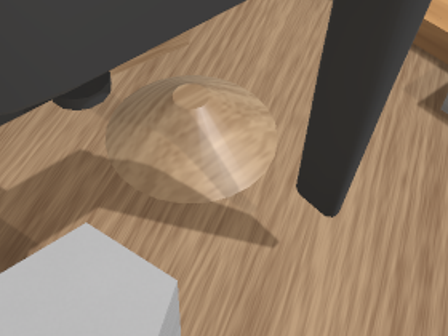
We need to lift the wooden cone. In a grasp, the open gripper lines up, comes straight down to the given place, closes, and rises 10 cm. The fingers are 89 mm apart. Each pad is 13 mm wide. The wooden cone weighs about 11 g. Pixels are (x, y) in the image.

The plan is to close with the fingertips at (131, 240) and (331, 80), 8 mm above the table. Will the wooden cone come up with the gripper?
No
